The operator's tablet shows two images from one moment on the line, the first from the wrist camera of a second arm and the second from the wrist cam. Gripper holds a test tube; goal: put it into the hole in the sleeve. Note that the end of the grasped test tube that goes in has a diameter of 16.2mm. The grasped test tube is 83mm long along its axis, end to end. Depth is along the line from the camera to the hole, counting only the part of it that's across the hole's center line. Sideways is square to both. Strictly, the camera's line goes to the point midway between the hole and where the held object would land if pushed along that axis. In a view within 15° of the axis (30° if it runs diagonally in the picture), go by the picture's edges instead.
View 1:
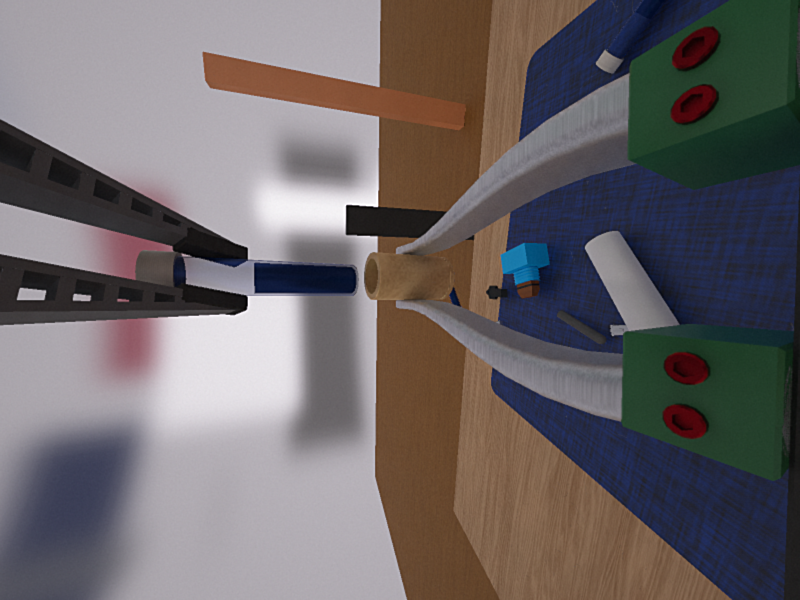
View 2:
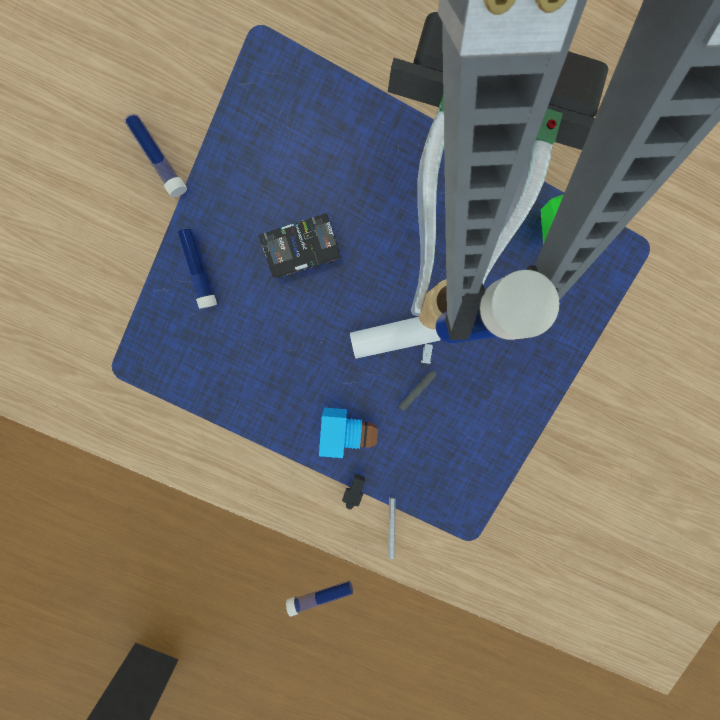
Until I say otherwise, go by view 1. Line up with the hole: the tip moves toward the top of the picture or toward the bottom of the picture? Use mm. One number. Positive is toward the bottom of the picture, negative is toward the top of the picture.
-2
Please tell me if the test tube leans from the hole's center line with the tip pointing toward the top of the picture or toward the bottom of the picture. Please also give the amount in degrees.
0 deg
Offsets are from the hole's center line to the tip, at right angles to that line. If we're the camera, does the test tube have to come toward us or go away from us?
toward us
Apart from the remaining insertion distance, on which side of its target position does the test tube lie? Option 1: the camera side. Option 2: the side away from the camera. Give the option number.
2
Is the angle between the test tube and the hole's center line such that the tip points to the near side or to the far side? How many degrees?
0 deg
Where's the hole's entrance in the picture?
[371, 276]
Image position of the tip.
[354, 280]
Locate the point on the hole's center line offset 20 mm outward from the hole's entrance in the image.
[329, 274]
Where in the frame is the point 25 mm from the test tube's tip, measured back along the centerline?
[303, 279]
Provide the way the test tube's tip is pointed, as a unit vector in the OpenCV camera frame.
[0.90, -0.01, 0.44]
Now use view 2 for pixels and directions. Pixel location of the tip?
[451, 326]
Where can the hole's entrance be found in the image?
[453, 300]
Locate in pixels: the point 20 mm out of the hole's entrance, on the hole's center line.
[464, 294]
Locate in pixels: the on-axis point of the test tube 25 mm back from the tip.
[466, 322]
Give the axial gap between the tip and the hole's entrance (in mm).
4
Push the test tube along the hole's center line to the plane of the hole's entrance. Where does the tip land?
[449, 327]
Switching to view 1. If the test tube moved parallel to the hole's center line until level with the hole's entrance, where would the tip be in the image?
[362, 280]
